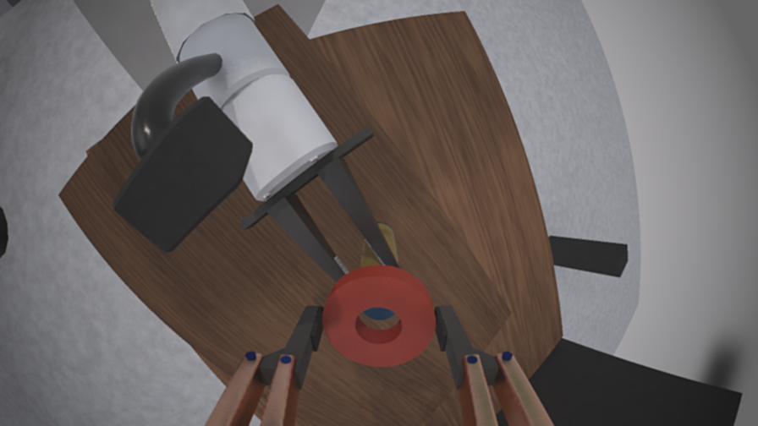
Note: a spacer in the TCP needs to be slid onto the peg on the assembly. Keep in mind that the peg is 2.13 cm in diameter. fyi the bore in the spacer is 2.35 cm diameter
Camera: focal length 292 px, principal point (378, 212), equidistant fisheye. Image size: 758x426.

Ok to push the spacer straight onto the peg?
No. Tilt the spacer's back end 3.0° right, pivoting on its leading end. Then slide it straight on.
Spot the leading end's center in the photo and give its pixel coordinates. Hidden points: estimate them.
(379, 312)
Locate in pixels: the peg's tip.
(379, 305)
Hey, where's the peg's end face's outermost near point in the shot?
(379, 288)
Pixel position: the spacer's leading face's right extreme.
(432, 312)
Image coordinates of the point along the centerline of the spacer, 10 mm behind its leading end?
(378, 323)
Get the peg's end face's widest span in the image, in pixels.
38
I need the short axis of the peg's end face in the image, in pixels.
31
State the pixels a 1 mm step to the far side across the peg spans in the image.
1.5
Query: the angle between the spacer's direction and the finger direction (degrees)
3.1
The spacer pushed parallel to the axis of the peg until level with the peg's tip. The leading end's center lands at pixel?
(379, 304)
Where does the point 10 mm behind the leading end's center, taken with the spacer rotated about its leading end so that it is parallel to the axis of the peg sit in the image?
(379, 323)
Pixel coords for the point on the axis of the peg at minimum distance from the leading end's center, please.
(379, 313)
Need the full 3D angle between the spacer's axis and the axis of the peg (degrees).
3.0
